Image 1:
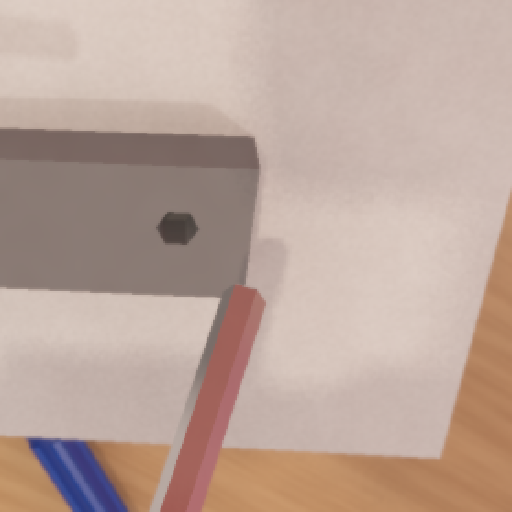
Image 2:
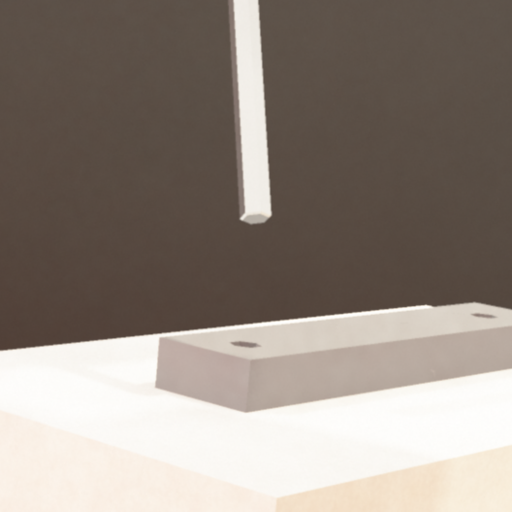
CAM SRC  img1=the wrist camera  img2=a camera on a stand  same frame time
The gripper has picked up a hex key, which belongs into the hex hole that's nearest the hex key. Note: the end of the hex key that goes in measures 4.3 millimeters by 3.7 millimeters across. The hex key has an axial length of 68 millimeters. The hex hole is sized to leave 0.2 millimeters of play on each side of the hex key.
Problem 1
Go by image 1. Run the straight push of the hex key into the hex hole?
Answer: Not yet. Tilt the hex key's tail end 20° right and 22° closer to the camera, pivoting on its tip. Move the hex key 6.4 mm left and 3.5 mm farther from the camera. Then push it straight in.
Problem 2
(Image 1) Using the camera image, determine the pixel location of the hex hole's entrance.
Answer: (177, 228)
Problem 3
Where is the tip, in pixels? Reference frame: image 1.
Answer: (245, 294)
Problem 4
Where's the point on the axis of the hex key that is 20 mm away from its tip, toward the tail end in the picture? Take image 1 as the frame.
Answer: (185, 478)
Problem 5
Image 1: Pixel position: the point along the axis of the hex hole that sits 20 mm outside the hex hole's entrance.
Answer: (183, 336)
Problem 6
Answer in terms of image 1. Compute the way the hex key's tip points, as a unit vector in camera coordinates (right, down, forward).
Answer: [0.35, -0.82, 0.46]
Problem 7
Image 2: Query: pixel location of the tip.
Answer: (255, 218)
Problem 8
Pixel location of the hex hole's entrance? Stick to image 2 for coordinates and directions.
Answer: (245, 344)
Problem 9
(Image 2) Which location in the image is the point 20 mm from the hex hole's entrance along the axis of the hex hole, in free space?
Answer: (258, 205)
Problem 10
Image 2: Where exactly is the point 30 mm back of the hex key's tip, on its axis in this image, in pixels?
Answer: (244, 25)
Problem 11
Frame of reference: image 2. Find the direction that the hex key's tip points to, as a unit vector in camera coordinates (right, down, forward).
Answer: [0.03, 0.93, -0.37]
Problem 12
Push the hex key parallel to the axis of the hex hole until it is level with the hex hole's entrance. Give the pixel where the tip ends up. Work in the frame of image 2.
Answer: (243, 353)
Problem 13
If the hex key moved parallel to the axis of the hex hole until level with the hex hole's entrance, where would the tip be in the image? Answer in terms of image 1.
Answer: (233, 195)
